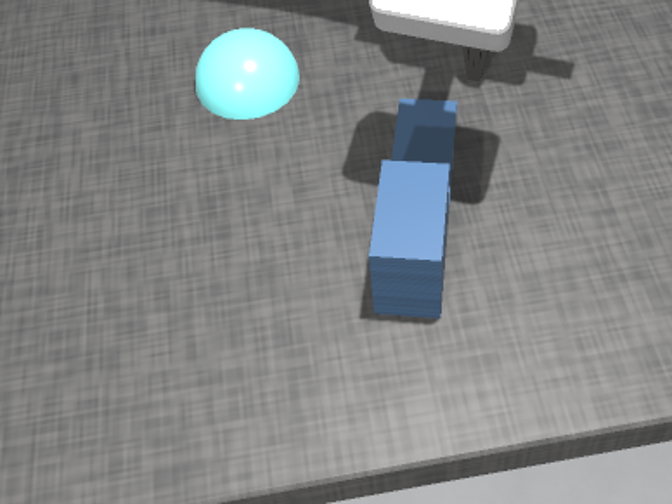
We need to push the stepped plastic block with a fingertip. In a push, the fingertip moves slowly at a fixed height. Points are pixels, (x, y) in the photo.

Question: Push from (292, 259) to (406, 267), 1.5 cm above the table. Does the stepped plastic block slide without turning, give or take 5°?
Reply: No.
